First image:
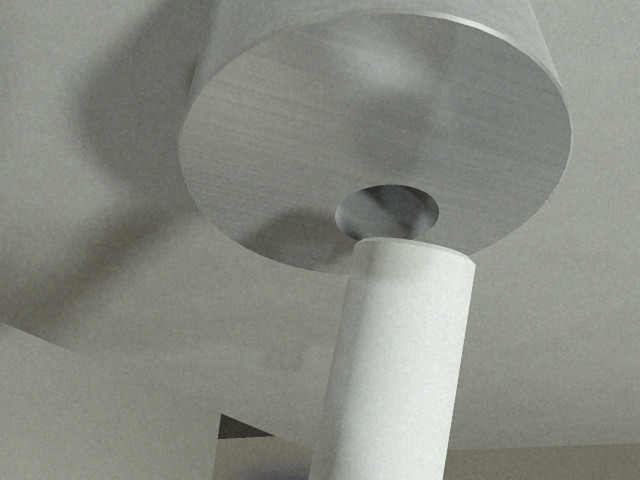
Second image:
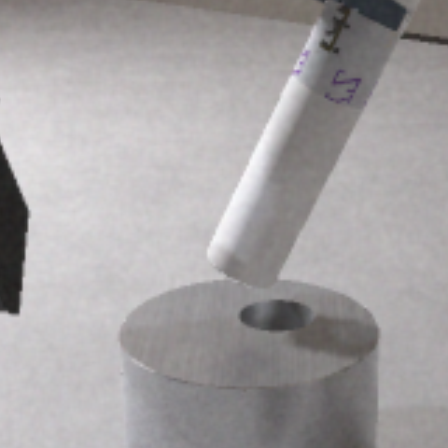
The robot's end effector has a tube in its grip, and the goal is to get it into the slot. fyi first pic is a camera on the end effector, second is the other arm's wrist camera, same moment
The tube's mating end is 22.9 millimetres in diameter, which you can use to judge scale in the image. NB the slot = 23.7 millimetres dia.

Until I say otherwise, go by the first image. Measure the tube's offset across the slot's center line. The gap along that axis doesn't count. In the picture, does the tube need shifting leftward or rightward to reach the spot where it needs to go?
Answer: It needs shifting leftward.
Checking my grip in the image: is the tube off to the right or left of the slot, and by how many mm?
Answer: Right, 5 mm
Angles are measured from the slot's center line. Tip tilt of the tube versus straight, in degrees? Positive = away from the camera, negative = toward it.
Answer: -21.2°
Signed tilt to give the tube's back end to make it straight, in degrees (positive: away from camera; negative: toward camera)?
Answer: -21.2°
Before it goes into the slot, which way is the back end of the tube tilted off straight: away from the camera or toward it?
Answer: The back end is tilted 21.2° away from the camera.
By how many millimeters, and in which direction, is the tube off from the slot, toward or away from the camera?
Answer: 10 mm toward the camera
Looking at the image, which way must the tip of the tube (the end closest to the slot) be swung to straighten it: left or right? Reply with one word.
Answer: left
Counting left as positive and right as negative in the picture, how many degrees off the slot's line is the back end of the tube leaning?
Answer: 14.4°
